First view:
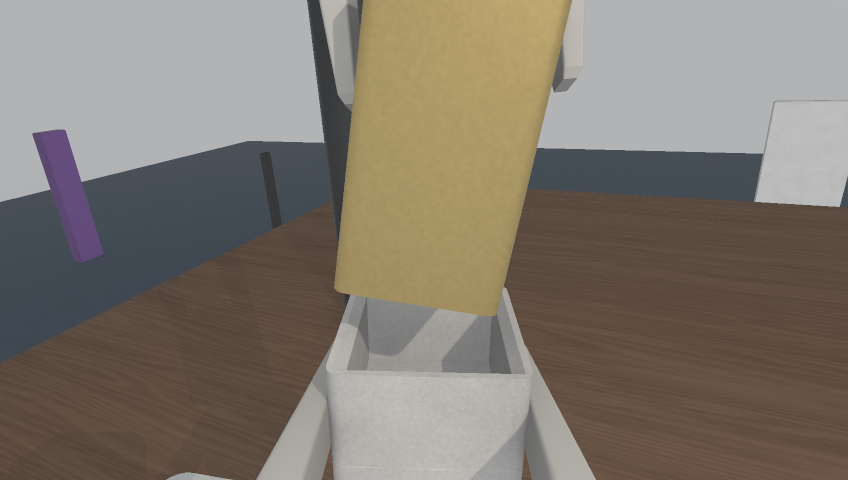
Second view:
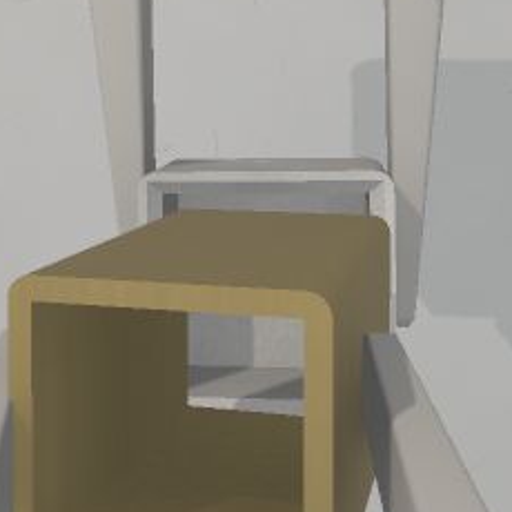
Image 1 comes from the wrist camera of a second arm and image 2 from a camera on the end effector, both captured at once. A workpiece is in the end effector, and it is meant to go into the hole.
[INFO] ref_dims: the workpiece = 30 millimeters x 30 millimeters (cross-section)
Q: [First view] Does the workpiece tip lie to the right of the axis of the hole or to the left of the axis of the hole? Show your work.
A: Leading end at (419, 269), hole at (429, 322)
Gap along the axis ≈ 11.9 mm
Pushed straight in, it lands at (418, 320)
Its miss has a component of 10.5 px left
Scale that way ≈ 4.67 px/mm
Offset = 10.5 / 4.67 = 2.2 mm
=> Left
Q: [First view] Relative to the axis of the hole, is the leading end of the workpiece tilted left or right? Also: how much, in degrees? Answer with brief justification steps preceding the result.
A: Leading end at (419, 269)
30 mm back along its center line: (443, 123)
If it were straight, that would be at (420, 121)
The difference has a component of 23.8 px right
At about 5.42 px/mm, that's 23.8 / 5.42 = 4.4 mm
Its tail end leans asin(4.4 / 30) = 8° that way, so its leading end points left
=> Left, 8 deg
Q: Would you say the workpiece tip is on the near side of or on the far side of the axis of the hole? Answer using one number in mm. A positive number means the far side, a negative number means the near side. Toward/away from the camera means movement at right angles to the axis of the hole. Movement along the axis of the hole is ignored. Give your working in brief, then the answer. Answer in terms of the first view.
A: Leading end at (419, 269), hole at (429, 322)
Gap along the axis ≈ 11.9 mm
Pushed straight in, it lands at (418, 320)
Its miss has a component of 1.7 px to the far side
Scale that way ≈ 2.39 px/mm
Offset = 1.7 / 2.39 = 0.7 mm
=> 0.7
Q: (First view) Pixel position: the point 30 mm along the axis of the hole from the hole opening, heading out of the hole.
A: (431, 185)
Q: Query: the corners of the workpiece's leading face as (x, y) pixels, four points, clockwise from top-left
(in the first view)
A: (359, 233), (484, 253), (498, 318), (331, 291)
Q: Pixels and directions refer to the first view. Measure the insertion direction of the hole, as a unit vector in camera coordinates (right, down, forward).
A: [0.00, 0.94, 0.35]
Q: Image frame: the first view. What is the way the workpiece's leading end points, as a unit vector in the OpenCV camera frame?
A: [-0.15, 0.92, 0.35]
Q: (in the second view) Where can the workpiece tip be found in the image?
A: (277, 321)
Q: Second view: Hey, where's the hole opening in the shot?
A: (265, 299)
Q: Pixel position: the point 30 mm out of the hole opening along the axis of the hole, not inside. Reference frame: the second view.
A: (251, 349)
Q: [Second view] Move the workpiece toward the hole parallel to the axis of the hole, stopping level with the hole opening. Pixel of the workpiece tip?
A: (281, 303)
